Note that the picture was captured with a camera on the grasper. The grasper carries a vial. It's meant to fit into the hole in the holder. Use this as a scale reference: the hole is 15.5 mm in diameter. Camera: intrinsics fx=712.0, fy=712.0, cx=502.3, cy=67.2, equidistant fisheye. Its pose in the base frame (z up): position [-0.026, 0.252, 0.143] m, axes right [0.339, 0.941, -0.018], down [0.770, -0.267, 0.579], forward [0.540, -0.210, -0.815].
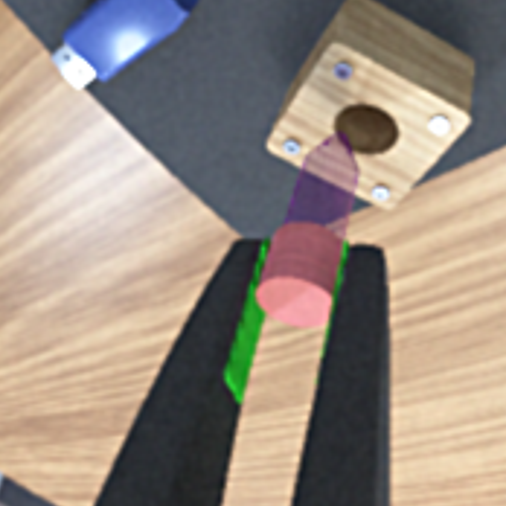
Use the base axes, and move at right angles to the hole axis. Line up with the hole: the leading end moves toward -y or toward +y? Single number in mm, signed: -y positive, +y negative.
-4.4
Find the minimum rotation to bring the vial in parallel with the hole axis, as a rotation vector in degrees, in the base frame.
[1, 1, 0]
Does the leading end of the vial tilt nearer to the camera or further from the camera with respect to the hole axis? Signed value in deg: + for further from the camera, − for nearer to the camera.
+2
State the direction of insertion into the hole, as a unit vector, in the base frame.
[0.00, 0.00, -1.00]
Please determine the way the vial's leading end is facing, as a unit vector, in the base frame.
[0.02, -0.03, -1.00]
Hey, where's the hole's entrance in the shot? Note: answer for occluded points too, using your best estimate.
(366, 130)
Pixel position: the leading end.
(340, 136)
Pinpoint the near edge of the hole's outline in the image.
(373, 105)
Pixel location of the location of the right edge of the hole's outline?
(398, 139)
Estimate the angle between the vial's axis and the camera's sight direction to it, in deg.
41 degrees
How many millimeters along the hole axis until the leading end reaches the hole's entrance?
3.9 mm
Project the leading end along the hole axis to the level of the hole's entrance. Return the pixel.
(343, 125)
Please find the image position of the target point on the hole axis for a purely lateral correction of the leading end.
(363, 141)
